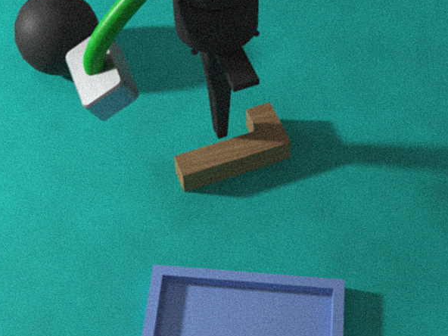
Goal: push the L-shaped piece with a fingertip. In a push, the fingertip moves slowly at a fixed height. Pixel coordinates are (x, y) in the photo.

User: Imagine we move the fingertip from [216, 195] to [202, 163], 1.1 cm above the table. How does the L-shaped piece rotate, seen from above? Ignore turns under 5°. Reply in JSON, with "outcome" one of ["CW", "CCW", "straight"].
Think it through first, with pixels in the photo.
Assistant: In the photo, it goes mostly up.
The center of mass is at [238, 150].
The push's line passes left of the center of mass.
Pushing up, left of the center of mass, turns it clockwise.
Answer: {"outcome": "CW"}
